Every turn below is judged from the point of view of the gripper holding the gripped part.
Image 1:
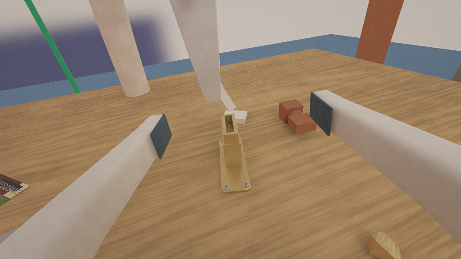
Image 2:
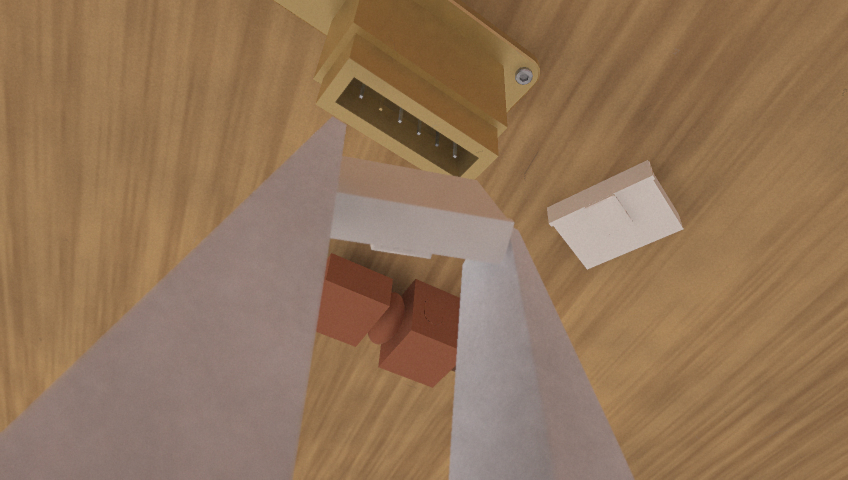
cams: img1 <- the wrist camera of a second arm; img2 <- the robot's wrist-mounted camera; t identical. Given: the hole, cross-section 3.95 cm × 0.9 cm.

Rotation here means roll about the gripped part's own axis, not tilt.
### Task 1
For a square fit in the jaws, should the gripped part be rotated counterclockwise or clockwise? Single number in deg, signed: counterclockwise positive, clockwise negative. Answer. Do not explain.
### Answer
-21.6
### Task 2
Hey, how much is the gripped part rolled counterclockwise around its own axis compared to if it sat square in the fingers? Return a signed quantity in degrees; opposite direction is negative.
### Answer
21.6
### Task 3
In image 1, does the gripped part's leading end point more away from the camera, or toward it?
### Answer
Away
